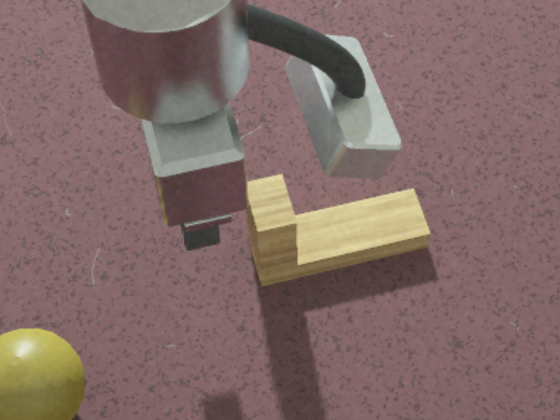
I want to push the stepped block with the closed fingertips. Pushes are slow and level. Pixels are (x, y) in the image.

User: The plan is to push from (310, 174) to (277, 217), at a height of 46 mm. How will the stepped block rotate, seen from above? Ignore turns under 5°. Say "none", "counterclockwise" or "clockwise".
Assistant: counterclockwise
